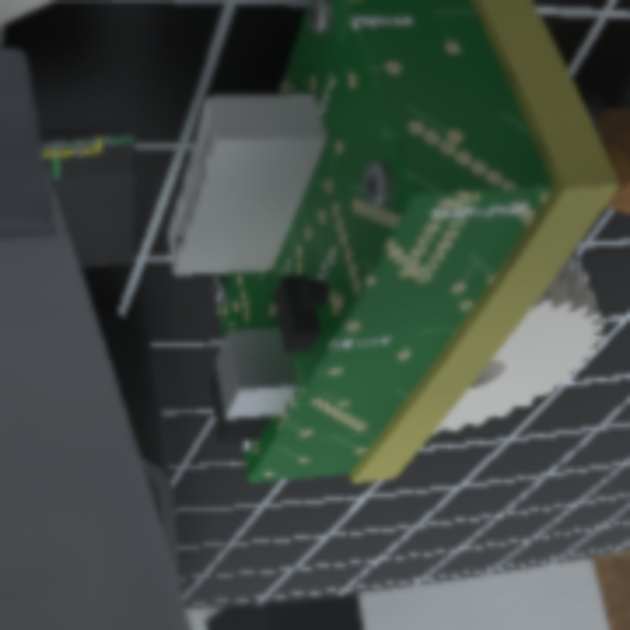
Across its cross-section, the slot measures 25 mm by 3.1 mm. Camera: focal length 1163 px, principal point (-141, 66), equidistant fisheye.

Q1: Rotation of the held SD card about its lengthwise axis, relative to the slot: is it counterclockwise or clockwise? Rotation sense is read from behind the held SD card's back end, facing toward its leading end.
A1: counterclockwise
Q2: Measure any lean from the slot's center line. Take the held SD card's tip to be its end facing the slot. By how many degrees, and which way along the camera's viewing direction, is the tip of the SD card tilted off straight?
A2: 9° toward the camera
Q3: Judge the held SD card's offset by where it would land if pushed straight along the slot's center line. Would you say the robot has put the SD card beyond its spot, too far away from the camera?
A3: Yes
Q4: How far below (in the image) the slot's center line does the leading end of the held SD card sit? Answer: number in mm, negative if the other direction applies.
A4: 0.4
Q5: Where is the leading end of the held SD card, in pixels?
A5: (135, 196)
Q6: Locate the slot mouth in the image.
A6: (190, 191)
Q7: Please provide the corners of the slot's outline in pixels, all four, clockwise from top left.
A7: (206, 118), (211, 138), (174, 256), (171, 237)
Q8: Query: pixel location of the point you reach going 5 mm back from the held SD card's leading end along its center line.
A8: (97, 199)
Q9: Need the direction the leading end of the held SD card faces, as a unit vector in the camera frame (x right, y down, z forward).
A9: [0.98, -0.09, -0.18]
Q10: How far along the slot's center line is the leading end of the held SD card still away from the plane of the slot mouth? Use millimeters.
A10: 6.3 mm
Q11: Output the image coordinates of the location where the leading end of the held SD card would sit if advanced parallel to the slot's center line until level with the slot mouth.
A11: (182, 195)
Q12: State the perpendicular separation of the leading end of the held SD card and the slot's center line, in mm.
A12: 4.3 mm
